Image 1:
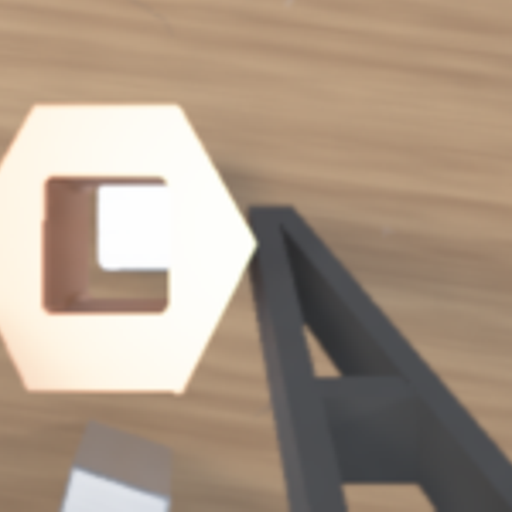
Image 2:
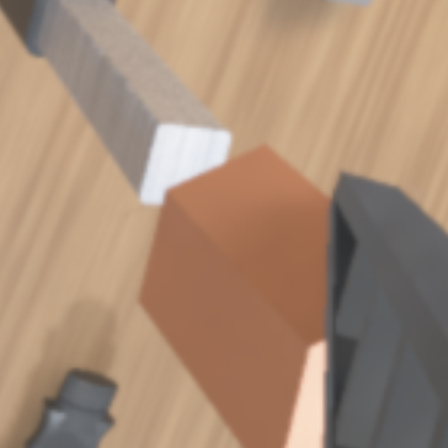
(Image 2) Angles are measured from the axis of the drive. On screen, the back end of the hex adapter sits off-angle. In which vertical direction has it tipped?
Up
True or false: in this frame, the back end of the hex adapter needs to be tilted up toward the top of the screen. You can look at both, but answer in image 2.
False
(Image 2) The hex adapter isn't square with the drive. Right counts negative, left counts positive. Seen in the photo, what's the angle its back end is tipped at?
-2°
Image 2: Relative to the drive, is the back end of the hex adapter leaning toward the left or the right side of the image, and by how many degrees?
Toward the right side, 2 degrees
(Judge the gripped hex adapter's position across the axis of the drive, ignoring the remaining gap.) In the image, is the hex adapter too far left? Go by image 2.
Yes
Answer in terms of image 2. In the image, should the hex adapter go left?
No
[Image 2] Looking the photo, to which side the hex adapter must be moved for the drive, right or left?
Right
